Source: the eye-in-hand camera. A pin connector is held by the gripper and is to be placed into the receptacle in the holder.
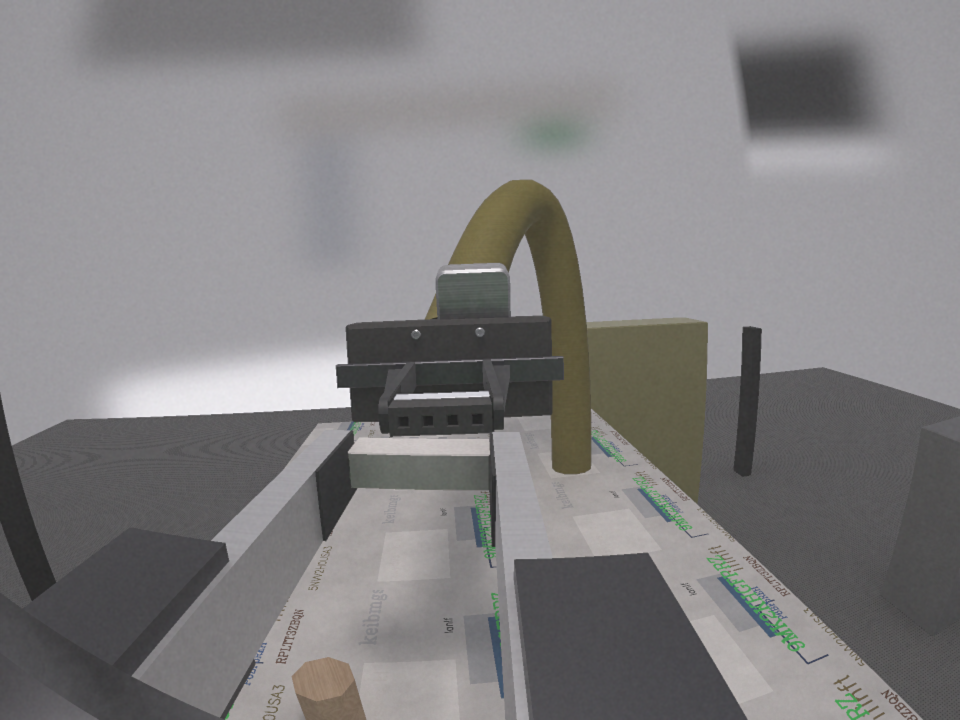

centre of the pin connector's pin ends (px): (428, 441)
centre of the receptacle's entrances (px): (440, 420)
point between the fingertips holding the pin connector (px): (421, 461)
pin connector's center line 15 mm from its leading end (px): (422, 459)
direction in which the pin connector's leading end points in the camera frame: [0.00, -0.14, 0.99]
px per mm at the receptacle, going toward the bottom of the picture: 3.0
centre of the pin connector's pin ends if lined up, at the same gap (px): (436, 441)
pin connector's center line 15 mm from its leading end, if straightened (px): (424, 458)
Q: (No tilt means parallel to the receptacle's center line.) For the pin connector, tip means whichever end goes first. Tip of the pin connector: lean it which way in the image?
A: Left
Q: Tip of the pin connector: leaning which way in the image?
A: Right
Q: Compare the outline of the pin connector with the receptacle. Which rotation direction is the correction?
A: Counterclockwise
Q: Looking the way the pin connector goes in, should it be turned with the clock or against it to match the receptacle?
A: Against it
